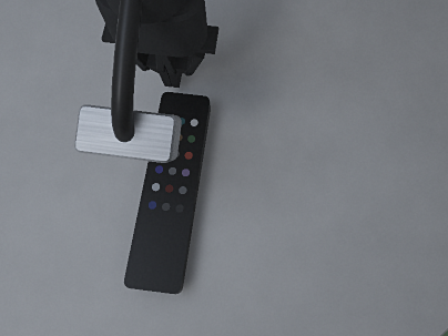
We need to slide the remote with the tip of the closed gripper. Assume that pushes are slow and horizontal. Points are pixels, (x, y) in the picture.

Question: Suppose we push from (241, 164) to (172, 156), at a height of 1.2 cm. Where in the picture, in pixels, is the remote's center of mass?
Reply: (171, 186)

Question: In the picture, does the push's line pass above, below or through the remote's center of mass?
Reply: Above it

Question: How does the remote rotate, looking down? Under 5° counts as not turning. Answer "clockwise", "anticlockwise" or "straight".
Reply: anticlockwise
